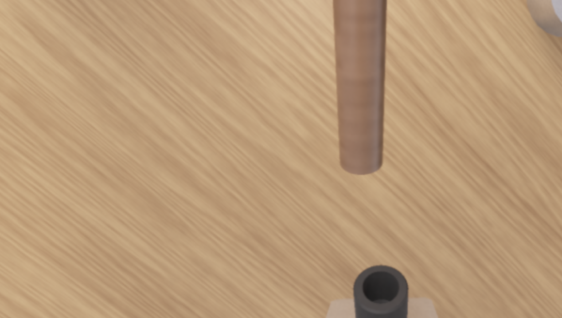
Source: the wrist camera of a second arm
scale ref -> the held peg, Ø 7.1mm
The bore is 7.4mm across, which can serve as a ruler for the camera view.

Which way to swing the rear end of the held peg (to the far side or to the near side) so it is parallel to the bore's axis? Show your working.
Tip at (361, 161)
20 mm back along its center line: (360, 43)
If it were straight, that would be at (355, 44)
The difference has a component of 1.6 px to the far side
At about 2.76 px/mm, that's 1.6 / 2.76 = 0.6 mm
Its rear end leans asin(0.6 / 20) = 2° that way, so its tip points to the near side
=> near side

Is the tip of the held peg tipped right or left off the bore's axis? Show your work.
Tip at (361, 161)
20 mm back along its center line: (360, 43)
If it were straight, that would be at (355, 44)
The difference has a component of 5.2 px right
At about 7.36 px/mm, that's 5.2 / 7.36 = 0.7 mm
Its rear end leans asin(0.7 / 20) = 2° that way, so its tip points left
=> left

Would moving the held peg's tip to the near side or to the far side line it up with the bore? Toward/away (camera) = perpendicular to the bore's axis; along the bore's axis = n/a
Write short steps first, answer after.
Tip at (361, 161), bore at (380, 286)
Gap along the axis ≈ 29.7 mm
Pushed straight in, it lands at (367, 276)
Its miss has a component of 10.8 px to the far side
Scale that way ≈ 4.31 px/mm
Offset = 10.8 / 4.31 = 2.5 mm
=> near side
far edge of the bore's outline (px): (379, 271)
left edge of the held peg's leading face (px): (339, 161)
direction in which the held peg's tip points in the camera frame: [-0.01, 0.85, 0.53]
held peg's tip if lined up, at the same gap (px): (377, 170)
